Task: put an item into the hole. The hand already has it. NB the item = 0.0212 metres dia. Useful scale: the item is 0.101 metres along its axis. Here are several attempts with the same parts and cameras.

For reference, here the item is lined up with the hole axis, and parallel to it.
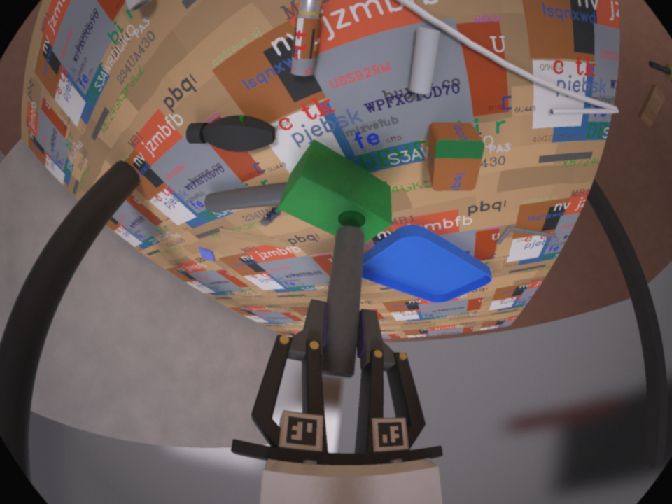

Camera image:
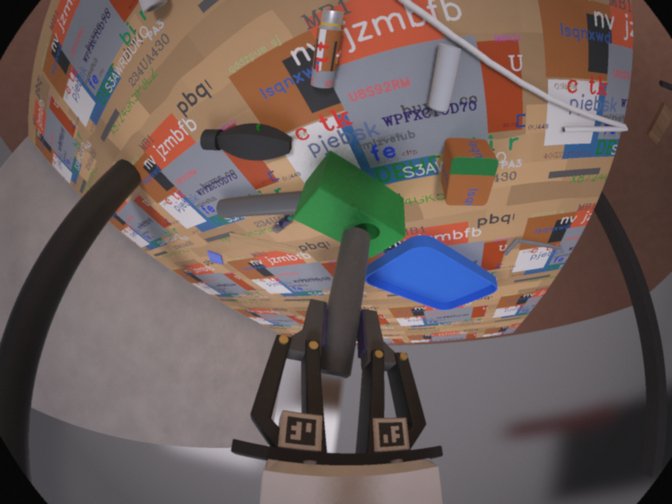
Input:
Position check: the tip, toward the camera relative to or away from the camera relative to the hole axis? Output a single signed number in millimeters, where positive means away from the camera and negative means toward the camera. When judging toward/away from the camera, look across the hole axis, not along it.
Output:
-6.2
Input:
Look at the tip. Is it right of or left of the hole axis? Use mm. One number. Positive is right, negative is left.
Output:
-7.2
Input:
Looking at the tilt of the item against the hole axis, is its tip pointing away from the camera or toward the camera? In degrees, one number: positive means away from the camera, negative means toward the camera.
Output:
+0.9

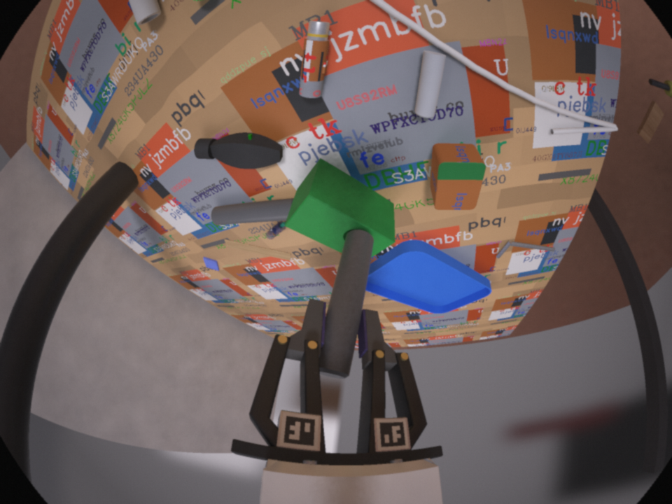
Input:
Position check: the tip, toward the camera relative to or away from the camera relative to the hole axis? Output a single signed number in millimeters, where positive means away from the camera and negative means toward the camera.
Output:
-9.5
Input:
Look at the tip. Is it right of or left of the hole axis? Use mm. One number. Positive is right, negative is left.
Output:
+3.0
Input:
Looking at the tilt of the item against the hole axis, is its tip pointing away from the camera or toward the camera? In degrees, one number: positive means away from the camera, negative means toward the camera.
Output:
+1.9

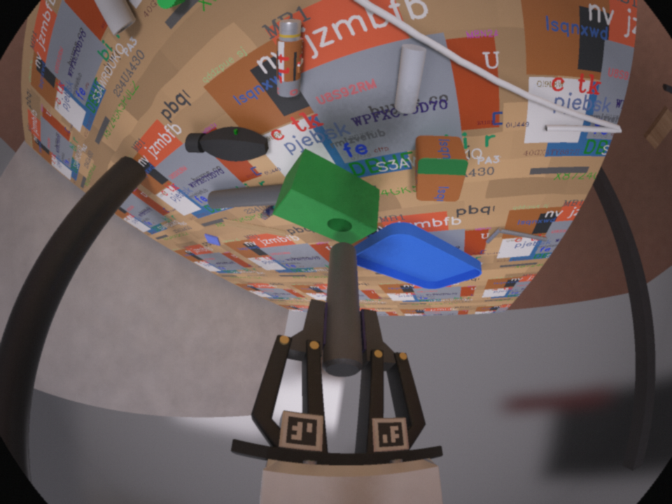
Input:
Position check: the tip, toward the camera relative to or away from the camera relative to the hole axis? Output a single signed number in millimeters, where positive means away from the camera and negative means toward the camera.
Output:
+0.9
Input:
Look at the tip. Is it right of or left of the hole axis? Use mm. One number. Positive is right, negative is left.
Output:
+6.1
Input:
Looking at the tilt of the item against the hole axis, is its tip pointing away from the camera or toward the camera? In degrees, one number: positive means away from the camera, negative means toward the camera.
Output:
+27.9
